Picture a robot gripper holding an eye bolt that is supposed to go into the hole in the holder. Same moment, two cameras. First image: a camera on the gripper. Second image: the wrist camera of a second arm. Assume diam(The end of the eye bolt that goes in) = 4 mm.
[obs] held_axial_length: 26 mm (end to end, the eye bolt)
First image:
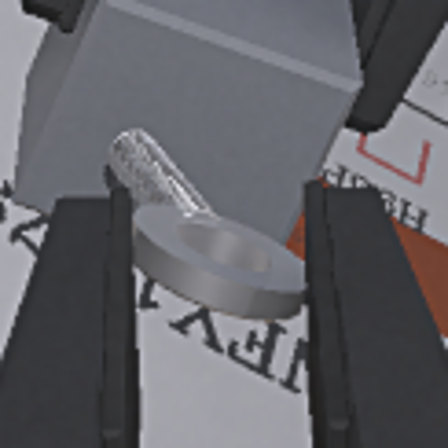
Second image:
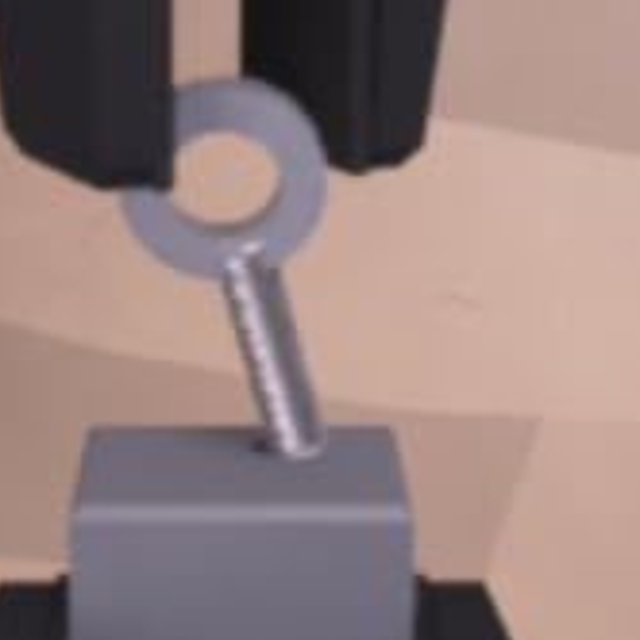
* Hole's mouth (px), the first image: (133, 175)
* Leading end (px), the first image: (131, 153)
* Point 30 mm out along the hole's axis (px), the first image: (126, 411)
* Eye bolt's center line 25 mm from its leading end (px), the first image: (244, 297)
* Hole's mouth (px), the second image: (284, 447)
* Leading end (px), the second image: (299, 445)
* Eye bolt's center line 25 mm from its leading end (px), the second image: (199, 99)
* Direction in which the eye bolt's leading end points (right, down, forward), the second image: [0.25, 0.90, 0.37]
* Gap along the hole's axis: 0.7 mm
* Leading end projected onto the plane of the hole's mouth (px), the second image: (299, 456)
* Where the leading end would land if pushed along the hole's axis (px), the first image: (132, 148)
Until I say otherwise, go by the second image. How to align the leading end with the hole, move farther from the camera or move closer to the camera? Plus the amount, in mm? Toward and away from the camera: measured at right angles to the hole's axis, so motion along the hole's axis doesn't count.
Farther, 2.1 mm
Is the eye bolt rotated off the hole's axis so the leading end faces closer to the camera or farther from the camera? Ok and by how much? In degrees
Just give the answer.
Farther, 13 deg
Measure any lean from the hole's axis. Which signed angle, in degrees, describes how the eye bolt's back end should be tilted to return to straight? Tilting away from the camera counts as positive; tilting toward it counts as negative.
+13°
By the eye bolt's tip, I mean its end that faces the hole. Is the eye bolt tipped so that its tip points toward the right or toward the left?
Its tip points toward the right.
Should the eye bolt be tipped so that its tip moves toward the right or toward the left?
Its tip should move toward the left.
